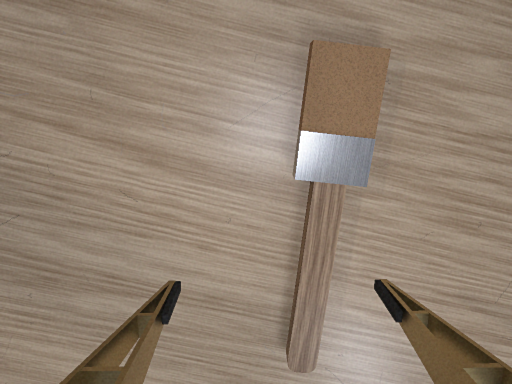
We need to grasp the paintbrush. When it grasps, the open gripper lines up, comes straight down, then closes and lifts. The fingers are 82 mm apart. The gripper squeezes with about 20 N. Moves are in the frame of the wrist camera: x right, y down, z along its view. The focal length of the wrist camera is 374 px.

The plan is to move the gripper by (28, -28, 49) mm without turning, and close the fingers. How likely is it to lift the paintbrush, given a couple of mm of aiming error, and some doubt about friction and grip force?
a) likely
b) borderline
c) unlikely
b

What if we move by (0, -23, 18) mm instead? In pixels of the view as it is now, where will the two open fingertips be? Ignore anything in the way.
(188, 228) and (362, 227)

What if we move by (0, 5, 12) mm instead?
(186, 290) and (365, 288)

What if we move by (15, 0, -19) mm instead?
(210, 298) and (430, 296)

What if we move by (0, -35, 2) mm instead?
(181, 202) and (372, 201)
